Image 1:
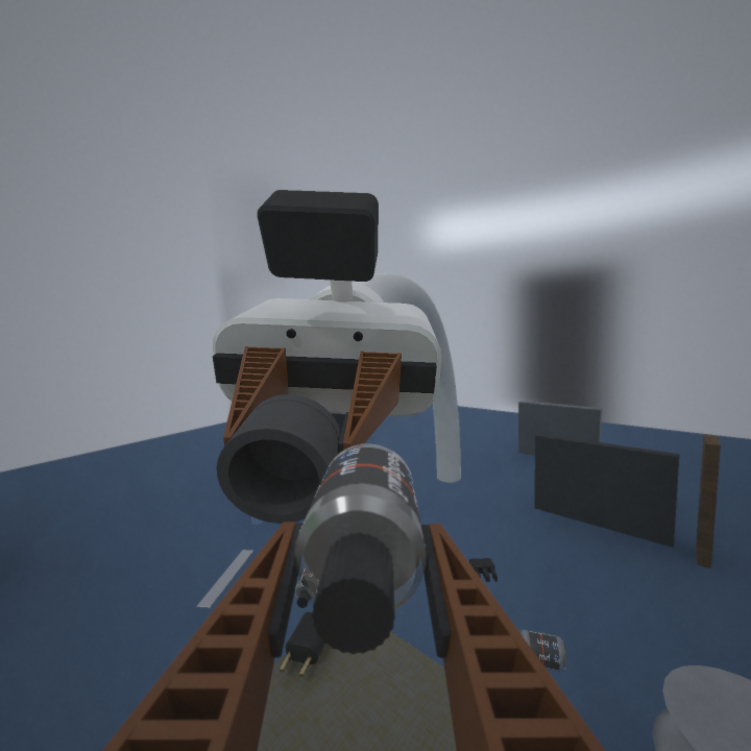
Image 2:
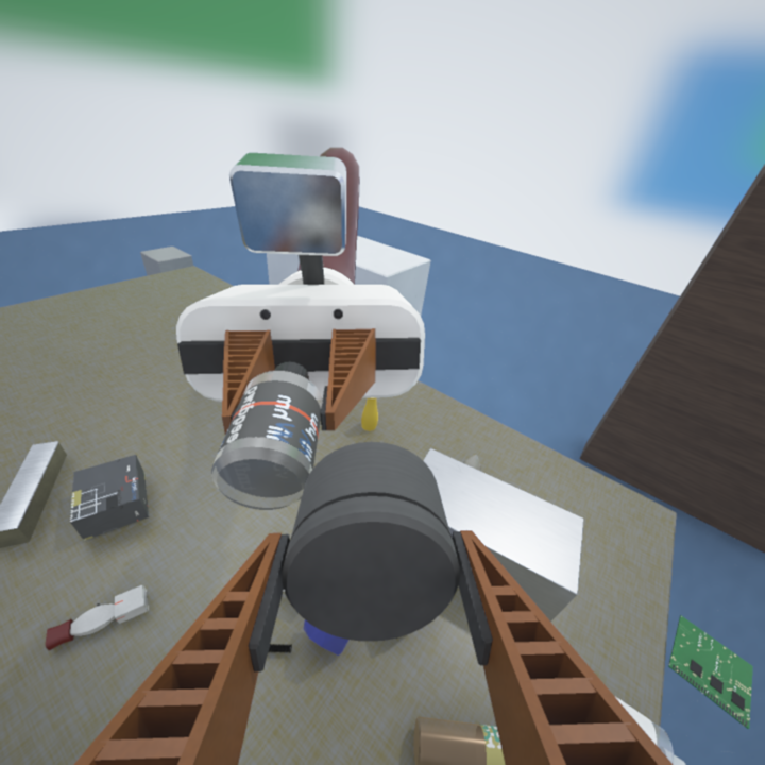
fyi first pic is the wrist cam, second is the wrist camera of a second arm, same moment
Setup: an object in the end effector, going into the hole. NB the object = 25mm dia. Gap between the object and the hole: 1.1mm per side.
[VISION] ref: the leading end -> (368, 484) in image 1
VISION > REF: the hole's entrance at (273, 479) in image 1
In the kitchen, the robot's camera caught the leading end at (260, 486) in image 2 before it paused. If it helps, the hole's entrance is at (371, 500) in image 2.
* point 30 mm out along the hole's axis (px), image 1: (230, 568)
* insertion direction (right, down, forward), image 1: [0.04, -0.37, 0.93]
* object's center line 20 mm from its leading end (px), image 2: (276, 430)
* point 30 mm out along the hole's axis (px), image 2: (371, 437)
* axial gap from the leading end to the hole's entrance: 2.9 mm
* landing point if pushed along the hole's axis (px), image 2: (256, 494)
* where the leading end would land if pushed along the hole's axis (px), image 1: (369, 477)

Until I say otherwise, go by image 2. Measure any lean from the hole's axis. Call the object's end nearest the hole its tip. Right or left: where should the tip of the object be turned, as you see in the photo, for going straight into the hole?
left

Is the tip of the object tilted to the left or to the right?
The tip is tilted to the right.

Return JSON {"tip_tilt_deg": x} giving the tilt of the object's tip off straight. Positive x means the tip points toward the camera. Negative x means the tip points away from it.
{"tip_tilt_deg": -14.8}

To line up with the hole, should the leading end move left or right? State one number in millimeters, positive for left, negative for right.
-28.1
